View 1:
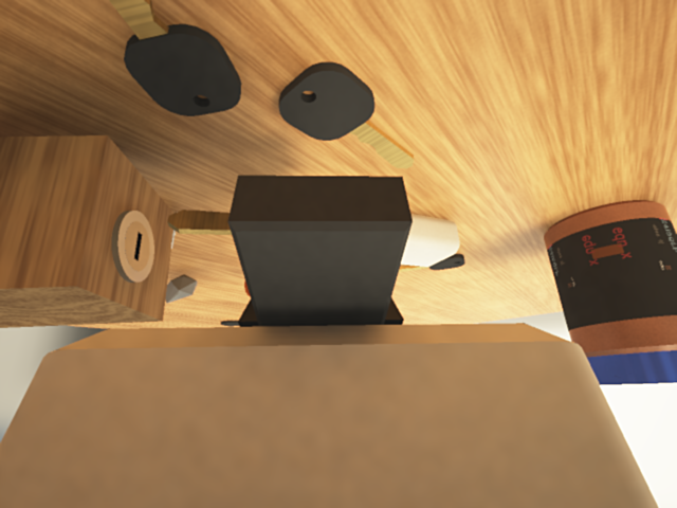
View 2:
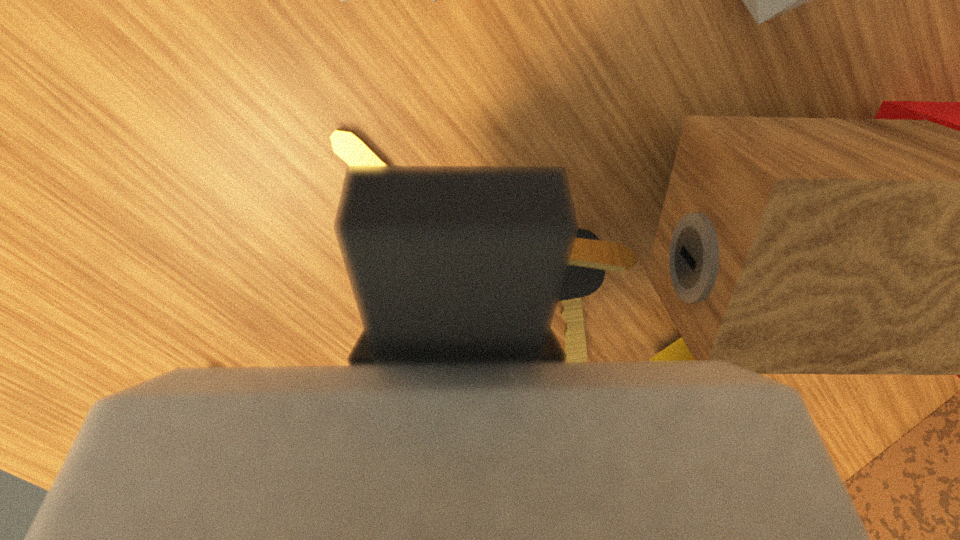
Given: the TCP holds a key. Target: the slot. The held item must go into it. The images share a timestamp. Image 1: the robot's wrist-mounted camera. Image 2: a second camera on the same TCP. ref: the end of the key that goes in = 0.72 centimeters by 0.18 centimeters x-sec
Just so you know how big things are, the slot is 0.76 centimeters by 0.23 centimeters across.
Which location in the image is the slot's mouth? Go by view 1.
x=138, y=246
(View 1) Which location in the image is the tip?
x=168, y=220
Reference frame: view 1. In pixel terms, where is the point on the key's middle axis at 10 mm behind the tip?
x=209, y=222
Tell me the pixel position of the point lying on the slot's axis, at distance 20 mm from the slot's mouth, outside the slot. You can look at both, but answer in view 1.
x=215, y=243
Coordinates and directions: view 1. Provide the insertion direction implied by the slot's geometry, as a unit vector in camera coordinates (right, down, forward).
[-1.00, 0.03, -0.06]
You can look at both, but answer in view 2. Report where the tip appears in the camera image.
x=635, y=259
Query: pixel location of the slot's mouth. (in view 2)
x=688, y=257
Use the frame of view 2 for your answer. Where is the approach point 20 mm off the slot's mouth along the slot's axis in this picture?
x=593, y=256
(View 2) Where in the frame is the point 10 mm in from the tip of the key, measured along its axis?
x=592, y=253
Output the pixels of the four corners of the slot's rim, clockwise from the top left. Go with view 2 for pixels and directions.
x=682, y=244, x=696, y=262, x=693, y=272, x=680, y=253
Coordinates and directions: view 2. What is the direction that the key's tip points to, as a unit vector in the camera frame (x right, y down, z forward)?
[0.98, 0.14, 0.10]
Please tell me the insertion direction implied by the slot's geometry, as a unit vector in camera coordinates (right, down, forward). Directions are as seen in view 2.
[1.00, 0.01, 0.02]
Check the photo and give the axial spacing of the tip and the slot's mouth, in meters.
0.0088
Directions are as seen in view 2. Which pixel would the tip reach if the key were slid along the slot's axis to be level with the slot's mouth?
x=674, y=260
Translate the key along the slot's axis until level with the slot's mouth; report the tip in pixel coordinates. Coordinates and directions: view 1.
x=133, y=221
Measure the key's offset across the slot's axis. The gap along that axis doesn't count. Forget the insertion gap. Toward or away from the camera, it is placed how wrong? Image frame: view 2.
Too far away from the camera
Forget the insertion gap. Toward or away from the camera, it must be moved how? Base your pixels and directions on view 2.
Toward the camera
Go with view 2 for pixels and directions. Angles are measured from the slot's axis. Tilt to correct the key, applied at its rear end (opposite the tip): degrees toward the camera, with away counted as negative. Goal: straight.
-4.2°
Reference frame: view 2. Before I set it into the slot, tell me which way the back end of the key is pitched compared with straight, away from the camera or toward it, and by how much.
Toward the camera by 4.2°
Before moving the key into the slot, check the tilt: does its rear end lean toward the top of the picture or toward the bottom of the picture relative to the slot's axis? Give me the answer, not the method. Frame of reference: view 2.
Up
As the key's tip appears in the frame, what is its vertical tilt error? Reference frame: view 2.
Tip tilted down
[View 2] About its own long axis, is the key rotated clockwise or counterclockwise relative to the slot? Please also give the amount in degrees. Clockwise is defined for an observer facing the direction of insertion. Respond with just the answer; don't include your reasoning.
18.6° clockwise
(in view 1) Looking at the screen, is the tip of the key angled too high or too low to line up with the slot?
Too high
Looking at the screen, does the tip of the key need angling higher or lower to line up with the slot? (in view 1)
Lower
